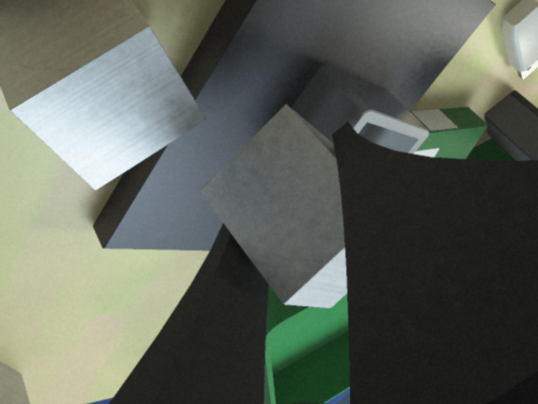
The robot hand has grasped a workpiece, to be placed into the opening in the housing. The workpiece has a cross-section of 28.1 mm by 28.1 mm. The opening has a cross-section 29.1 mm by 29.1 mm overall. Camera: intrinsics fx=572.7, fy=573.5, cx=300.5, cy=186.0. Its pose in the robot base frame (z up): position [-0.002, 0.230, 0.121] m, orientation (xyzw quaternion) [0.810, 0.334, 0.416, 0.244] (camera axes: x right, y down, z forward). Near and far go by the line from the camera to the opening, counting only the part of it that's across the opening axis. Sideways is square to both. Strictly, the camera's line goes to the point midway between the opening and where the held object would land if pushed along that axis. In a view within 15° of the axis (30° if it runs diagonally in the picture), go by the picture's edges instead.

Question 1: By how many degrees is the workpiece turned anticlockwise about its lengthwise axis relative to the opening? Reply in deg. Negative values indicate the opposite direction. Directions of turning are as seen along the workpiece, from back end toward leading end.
-17

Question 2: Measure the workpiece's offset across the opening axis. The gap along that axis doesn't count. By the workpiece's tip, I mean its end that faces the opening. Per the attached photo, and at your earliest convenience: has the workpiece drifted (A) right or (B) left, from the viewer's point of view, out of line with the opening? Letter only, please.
B

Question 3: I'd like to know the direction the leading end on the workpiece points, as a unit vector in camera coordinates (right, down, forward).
[-0.59, -0.69, 0.42]

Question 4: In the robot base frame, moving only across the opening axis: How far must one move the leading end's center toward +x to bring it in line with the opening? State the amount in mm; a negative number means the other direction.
40

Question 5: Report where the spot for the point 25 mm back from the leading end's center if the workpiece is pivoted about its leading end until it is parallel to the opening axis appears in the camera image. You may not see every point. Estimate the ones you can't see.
(322, 235)

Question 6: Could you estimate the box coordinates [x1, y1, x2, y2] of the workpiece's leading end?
[199, 103, 329, 212]

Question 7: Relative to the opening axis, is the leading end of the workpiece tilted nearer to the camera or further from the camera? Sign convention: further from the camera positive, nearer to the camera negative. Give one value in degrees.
-7

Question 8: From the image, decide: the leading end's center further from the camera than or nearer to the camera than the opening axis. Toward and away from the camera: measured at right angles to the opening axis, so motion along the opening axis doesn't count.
nearer

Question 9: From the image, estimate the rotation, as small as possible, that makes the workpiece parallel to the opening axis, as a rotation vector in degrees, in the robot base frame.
[2, -8, 0]

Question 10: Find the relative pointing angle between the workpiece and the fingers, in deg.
52°

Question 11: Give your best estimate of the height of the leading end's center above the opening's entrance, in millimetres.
4 mm

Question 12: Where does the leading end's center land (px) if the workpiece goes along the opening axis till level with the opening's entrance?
(261, 153)

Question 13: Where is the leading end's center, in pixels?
(269, 163)

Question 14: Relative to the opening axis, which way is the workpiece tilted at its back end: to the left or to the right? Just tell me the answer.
right

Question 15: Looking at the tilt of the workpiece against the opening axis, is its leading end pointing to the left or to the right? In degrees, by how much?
left, 2°

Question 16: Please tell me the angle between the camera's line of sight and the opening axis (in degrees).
60°

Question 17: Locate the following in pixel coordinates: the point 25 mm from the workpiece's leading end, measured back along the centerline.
(330, 236)

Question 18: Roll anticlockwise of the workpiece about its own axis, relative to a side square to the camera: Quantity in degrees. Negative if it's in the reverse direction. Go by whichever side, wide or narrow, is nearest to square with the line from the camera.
10

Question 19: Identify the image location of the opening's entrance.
(365, 167)
